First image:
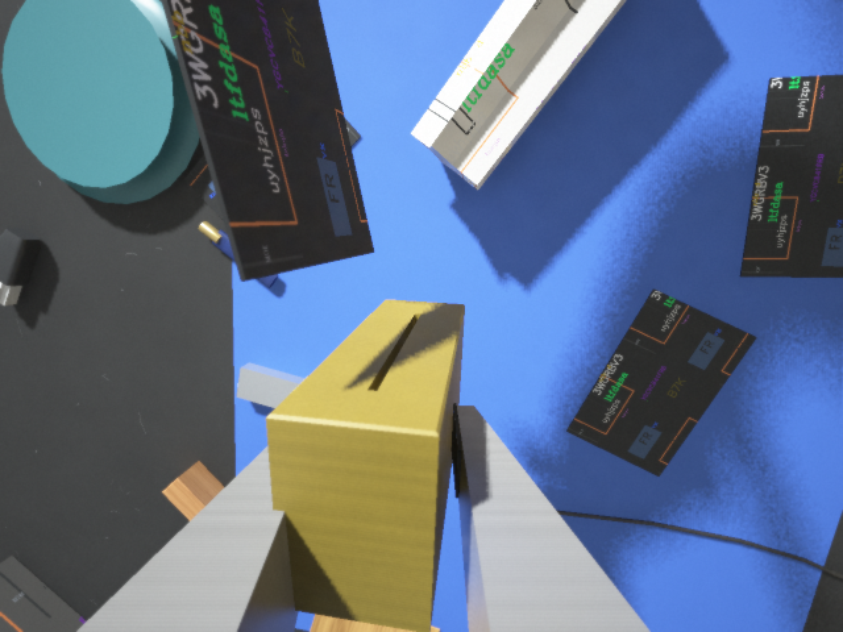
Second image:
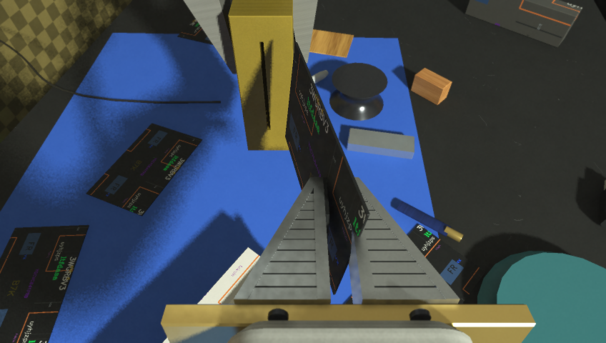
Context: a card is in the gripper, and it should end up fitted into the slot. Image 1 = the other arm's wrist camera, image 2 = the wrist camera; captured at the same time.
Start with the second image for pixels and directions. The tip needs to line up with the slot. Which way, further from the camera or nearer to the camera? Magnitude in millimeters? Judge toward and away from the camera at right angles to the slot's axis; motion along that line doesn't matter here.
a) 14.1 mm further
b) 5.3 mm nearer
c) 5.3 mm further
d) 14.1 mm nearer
a
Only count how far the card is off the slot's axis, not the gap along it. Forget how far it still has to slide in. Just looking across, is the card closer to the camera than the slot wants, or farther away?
closer
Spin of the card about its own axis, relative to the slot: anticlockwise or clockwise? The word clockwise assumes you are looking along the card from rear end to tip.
Clockwise
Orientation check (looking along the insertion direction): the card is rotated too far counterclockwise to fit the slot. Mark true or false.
False
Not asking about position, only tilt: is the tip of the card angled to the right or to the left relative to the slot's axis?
Left
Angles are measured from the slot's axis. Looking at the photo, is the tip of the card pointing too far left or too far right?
It's pointing too far left.
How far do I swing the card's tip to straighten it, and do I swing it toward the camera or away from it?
2°, away from the camera
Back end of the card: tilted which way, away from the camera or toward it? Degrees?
Away from the camera, 2°
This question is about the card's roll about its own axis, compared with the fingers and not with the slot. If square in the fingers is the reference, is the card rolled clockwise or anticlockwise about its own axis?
Clockwise
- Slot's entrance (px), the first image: (400, 342)
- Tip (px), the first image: (326, 263)
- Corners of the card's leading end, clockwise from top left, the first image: (246, 280), (369, 253), (372, 252), (251, 279)
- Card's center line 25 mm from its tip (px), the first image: (297, 140)
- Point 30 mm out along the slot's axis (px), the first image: (402, 219)
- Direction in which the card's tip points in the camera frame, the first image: [0.20, 0.96, 0.17]
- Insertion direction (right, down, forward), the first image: [-0.03, 0.96, 0.27]
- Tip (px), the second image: (290, 94)
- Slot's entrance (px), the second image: (265, 90)
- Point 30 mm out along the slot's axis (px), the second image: (261, 128)
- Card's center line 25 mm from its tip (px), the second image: (303, 131)
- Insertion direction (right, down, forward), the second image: [0.00, -0.74, 0.68]
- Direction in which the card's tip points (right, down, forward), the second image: [-0.24, -0.75, 0.61]
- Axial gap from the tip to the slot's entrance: 21.1 mm
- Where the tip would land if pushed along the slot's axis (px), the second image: (291, 69)
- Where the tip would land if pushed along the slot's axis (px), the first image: (330, 356)
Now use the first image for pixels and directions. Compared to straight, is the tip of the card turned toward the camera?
Yes
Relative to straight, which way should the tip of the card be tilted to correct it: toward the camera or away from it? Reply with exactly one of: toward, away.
away
